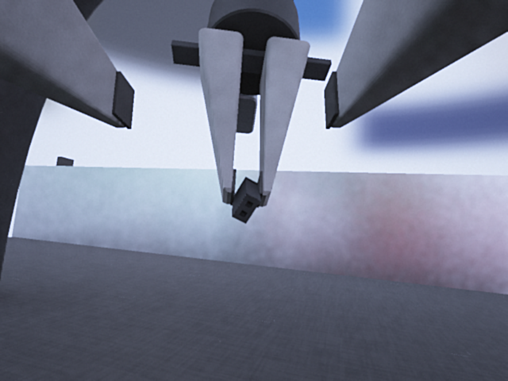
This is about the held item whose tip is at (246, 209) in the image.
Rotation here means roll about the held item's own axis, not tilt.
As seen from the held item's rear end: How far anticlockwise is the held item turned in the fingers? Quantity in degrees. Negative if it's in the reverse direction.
25
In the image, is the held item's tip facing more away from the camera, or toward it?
toward
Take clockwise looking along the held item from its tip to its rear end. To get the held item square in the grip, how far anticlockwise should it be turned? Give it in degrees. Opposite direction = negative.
25
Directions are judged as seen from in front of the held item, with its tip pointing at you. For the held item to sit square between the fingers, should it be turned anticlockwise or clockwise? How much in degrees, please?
25° anticlockwise
